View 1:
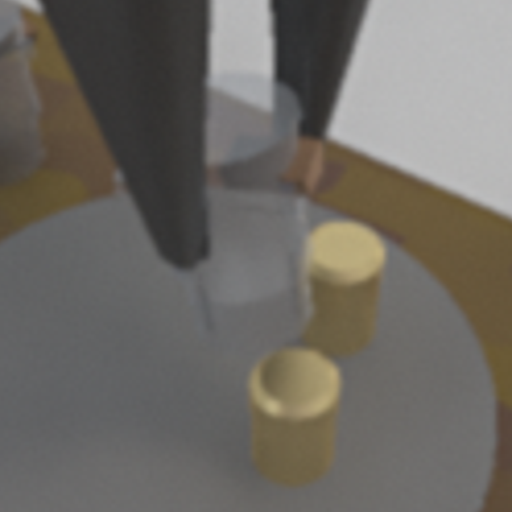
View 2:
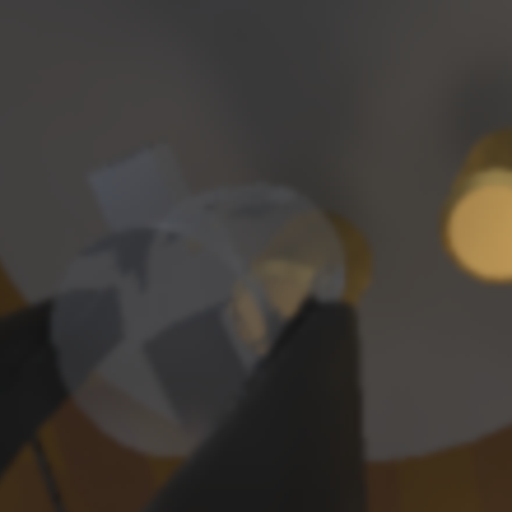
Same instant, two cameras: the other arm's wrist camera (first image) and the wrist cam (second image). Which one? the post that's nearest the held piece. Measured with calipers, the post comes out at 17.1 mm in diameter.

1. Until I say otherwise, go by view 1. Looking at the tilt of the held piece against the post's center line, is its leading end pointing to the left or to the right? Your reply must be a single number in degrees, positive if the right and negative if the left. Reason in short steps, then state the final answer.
Leading end at (252, 316)
30 mm back along its center line: (231, 183)
If it were straight, that would be at (251, 195)
The difference has a component of 19.7 px to the left
At about 5.92 px/mm, that's 19.7 / 5.92 = 3.3 mm
Its back end leans asin(3.3 / 30) = 6° that way, so its leading end points to the right
Answer: 6
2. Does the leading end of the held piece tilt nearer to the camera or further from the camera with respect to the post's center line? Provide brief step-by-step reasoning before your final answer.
Leading end at (252, 316)
30 mm back along its center line: (231, 183)
If it were straight, that would be at (251, 195)
The difference has a component of 13.6 px further from the camera
At about 4.17 px/mm, that's 13.6 / 4.17 = 3.3 mm
Its back end leans asin(3.3 / 30) = 6° that way, so its leading end points nearer to the camera
Answer: Nearer
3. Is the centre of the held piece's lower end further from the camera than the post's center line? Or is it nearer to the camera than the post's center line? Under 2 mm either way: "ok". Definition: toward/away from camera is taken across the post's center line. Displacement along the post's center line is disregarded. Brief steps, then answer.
View 1: leading end at (252, 316), post at (295, 377)
View 2: leading end at (268, 263), post at (281, 318)
Let g be the gap along the axis, d the offset away from view 1's camera, and s the offset to the right in view 1
s ≈ -8.1 mm
In view 1 it looks 11.2 mm out along the axis: 0.63 g + 0.78 d + 0.02 s = 11.2
In view 2 it looks -5.2 mm out along the axis: 0.48 g - 0.85 d + 0.21 s = -5.2
Solving: g = 7.6 mm, d = 8.4 mm
Answer: Further
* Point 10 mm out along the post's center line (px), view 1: (296, 342)
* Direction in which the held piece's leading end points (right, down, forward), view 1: [0.15, 0.60, 0.78]
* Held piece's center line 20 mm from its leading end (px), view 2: (223, 296)
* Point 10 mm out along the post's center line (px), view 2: (262, 346)
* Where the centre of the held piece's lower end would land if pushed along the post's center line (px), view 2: (283, 244)
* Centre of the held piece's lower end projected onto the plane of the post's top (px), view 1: (253, 342)
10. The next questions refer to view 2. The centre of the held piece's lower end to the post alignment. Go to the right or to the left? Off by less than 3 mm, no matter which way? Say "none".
none
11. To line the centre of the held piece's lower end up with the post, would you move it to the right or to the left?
Left
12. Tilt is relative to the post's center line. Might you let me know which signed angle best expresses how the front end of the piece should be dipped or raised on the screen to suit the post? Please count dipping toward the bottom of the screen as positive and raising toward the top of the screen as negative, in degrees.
-9°
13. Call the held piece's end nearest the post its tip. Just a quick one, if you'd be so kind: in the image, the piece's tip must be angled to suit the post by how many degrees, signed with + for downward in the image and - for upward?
-9°
